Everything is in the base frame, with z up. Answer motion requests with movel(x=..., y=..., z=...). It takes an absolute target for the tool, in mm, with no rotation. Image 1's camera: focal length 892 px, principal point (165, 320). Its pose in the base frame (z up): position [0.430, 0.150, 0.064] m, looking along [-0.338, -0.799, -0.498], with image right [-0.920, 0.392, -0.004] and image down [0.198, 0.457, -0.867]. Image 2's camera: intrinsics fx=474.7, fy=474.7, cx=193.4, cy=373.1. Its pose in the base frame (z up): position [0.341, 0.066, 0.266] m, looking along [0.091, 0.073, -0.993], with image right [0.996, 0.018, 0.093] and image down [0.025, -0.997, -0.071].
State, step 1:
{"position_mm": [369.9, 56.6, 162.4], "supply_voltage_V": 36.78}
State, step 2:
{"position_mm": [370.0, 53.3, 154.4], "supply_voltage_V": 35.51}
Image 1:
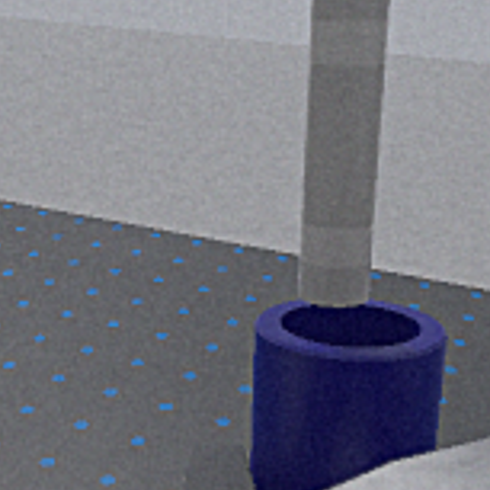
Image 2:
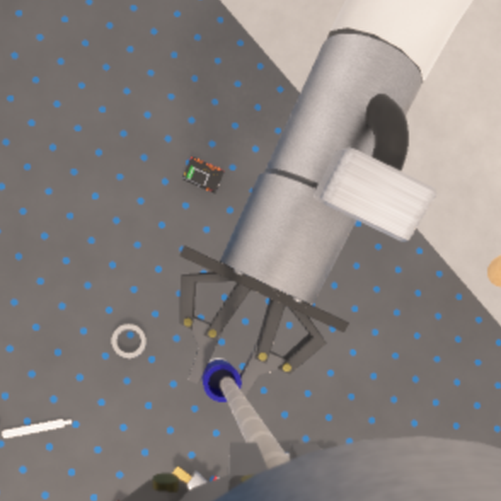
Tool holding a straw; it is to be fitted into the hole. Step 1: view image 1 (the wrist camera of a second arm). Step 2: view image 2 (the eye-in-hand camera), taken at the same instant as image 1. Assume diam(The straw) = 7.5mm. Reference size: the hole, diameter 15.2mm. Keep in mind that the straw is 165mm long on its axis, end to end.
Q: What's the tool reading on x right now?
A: 370.0
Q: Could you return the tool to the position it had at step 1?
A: movel(x=369.9, y=56.6, z=162.4)
